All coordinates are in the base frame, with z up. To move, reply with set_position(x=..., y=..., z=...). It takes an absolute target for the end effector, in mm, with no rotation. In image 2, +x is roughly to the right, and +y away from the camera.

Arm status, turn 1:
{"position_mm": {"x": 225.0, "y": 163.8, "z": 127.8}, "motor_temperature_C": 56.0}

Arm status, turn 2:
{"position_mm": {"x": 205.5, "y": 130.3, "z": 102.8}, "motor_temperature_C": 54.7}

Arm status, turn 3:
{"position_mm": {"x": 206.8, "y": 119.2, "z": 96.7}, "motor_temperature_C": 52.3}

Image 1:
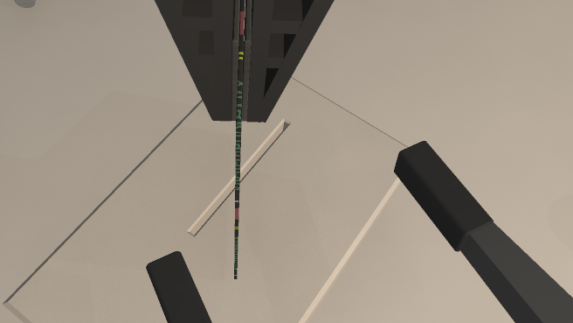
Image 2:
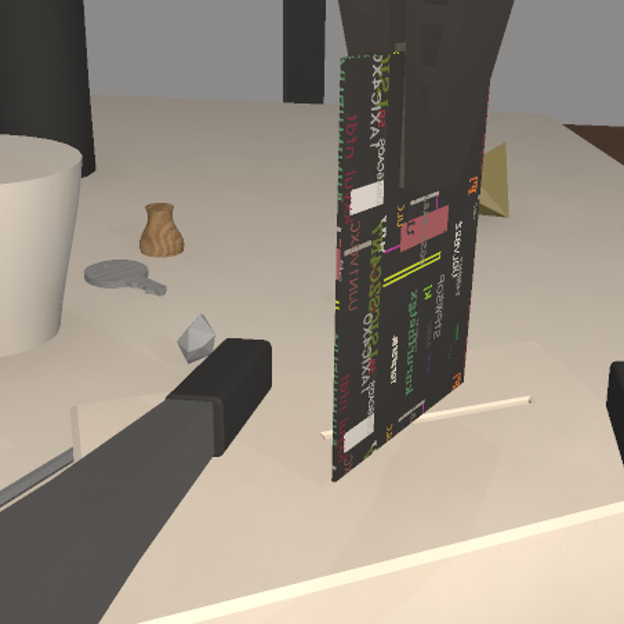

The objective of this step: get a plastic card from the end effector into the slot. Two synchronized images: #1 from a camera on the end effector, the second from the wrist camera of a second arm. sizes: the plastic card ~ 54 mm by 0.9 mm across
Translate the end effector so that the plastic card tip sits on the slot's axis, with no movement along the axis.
set_position(x=212.9, y=128.9, z=96.7)
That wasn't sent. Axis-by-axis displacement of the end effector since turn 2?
{"x": 1.3, "y": -11.1, "z": -6.1}
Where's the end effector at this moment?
{"x": 206.8, "y": 119.2, "z": 96.7}
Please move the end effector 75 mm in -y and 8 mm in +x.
set_position(x=214.8, y=44.2, z=96.7)
